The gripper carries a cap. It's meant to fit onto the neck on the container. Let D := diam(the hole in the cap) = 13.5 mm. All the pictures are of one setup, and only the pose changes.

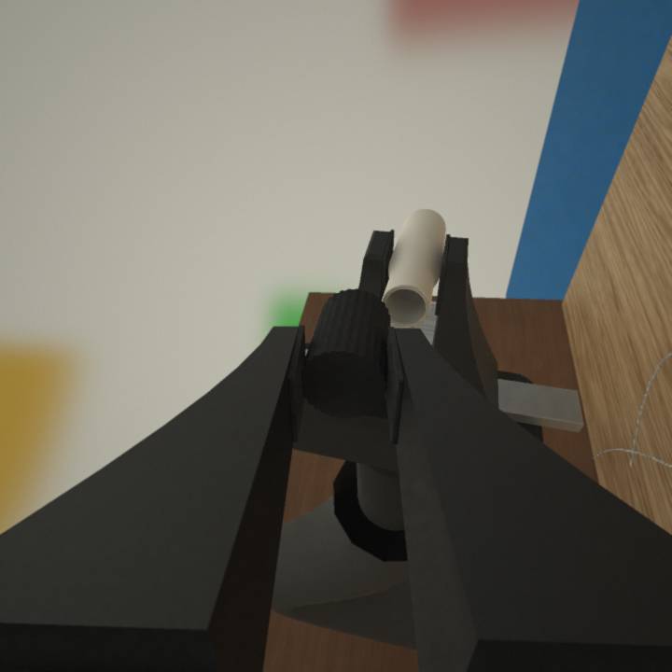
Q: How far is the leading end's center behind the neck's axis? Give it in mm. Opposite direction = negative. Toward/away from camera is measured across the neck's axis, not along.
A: 6

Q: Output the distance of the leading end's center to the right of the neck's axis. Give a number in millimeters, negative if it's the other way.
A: -11

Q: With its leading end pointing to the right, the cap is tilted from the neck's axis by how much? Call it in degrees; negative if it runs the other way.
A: -6.3

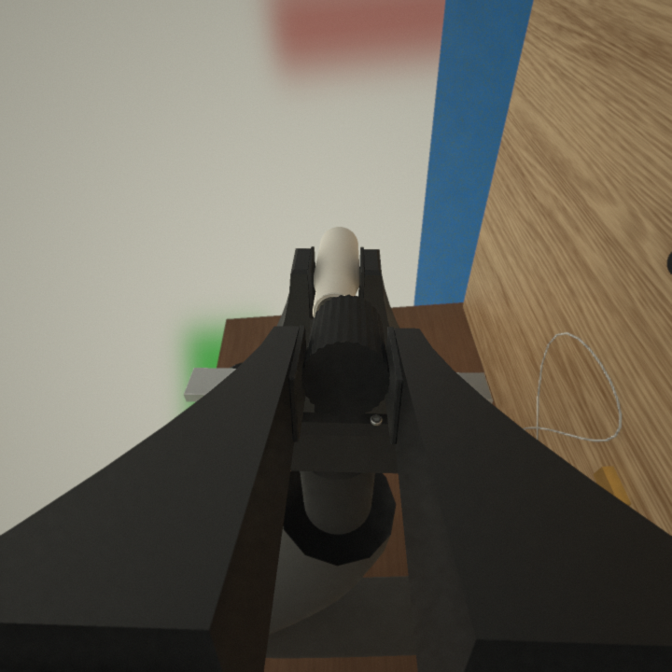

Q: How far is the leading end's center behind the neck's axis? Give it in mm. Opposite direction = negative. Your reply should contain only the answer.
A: -2

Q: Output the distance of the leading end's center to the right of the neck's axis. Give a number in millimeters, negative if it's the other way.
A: 4

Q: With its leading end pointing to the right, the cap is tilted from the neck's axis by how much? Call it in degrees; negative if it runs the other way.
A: 0.6

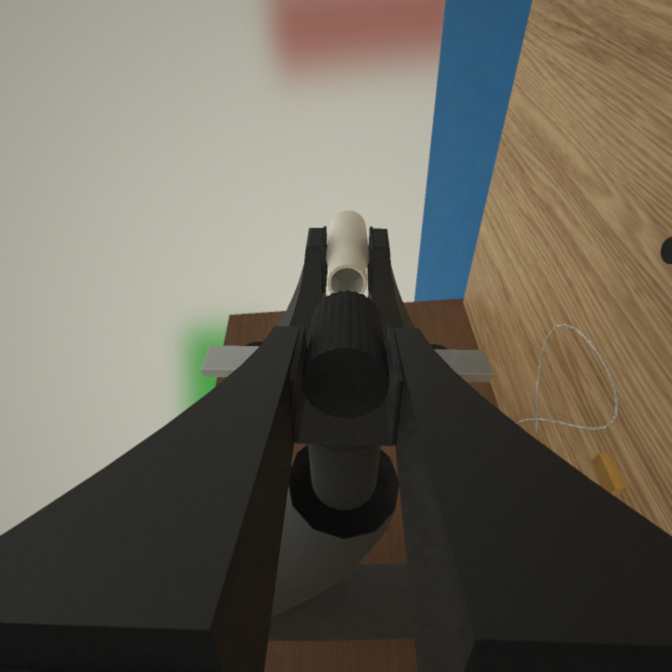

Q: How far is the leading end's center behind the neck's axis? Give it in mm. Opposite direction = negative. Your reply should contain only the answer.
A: 0

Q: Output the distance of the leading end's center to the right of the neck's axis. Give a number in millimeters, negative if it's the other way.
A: 0

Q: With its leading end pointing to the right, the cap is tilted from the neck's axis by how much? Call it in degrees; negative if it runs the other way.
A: 0.0

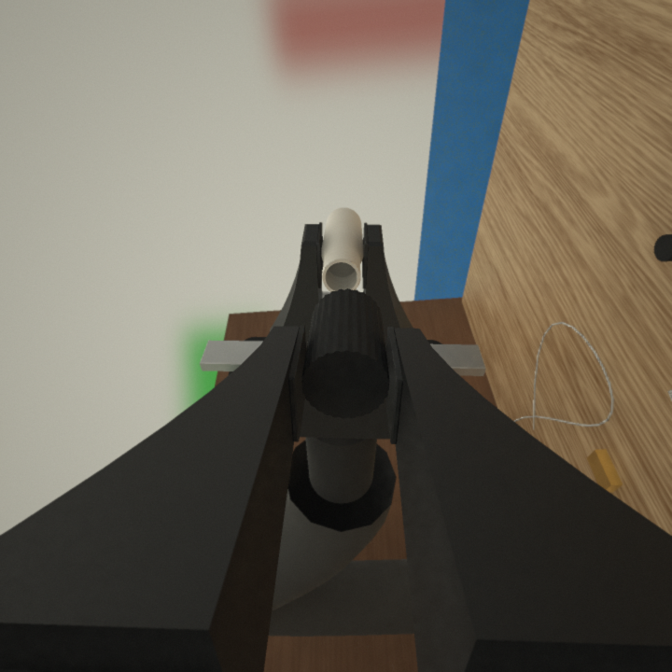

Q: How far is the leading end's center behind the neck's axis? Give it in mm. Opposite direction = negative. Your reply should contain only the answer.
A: -1

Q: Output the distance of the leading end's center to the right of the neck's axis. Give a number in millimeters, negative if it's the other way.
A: 2

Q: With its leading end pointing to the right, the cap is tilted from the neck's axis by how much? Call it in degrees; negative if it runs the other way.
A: 0.2

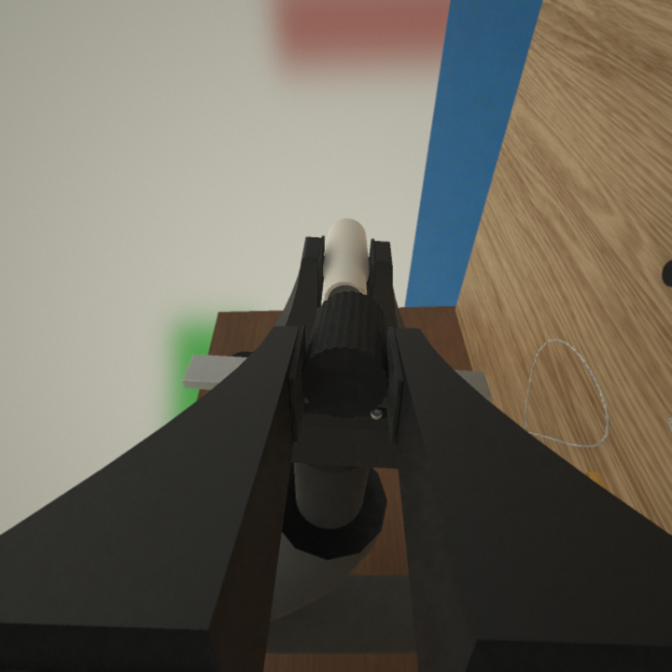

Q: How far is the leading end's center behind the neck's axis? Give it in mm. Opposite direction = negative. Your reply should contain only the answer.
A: 0

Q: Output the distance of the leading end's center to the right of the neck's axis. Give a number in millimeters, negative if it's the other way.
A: 2

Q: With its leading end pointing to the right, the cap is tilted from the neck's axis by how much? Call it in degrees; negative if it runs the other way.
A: 2.9

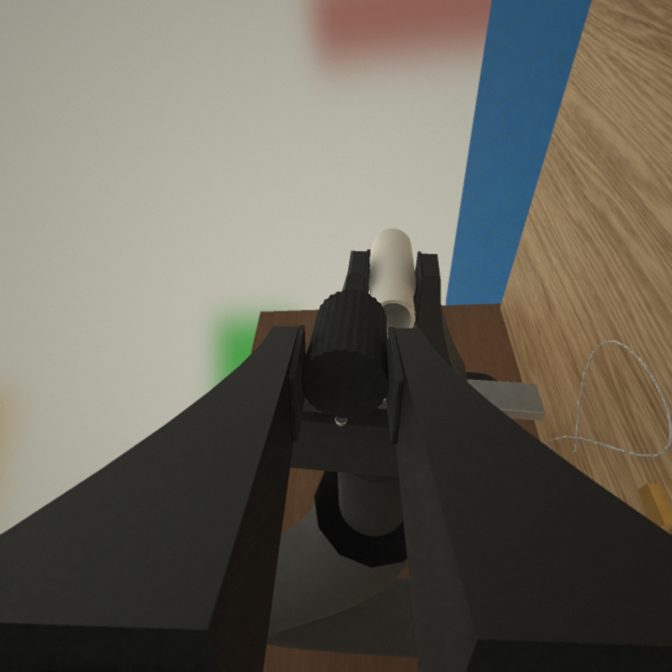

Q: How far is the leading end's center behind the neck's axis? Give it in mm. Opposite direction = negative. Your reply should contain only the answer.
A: -4

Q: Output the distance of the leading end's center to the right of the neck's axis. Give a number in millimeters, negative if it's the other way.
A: -11

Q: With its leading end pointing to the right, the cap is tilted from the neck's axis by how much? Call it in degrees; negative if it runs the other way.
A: -1.0

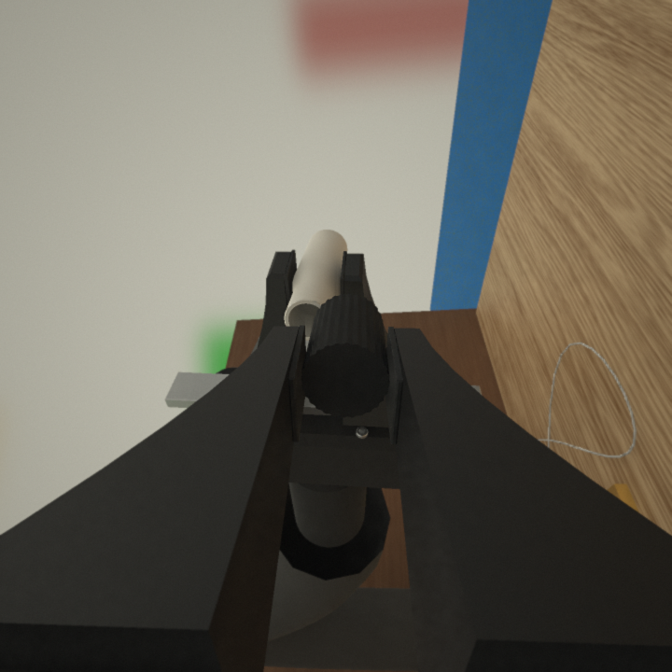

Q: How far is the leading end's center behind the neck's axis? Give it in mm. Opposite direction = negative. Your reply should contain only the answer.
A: -3

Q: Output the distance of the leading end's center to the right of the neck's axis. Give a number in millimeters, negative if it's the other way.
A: 11

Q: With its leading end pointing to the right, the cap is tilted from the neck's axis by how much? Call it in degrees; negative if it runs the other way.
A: -0.6

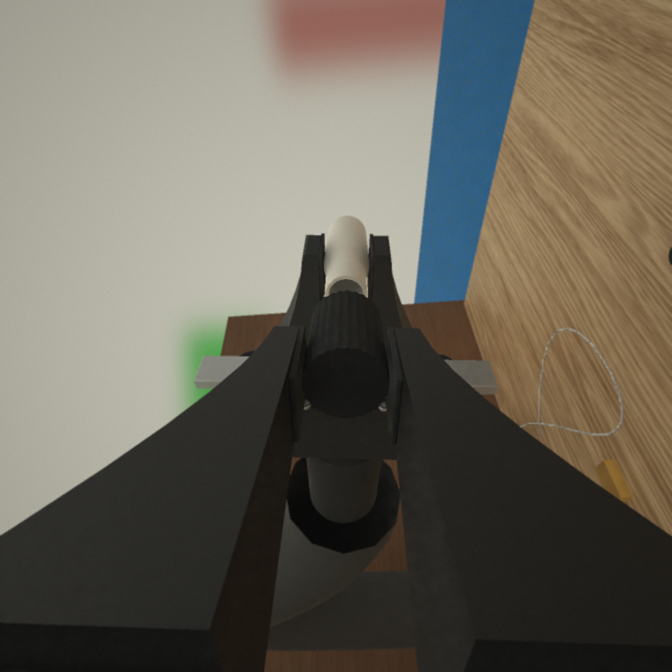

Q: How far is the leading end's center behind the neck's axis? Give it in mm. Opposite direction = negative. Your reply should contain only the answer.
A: 0

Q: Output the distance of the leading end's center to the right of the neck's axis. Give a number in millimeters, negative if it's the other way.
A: 0

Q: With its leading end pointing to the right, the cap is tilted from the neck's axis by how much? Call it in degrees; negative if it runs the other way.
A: -0.2
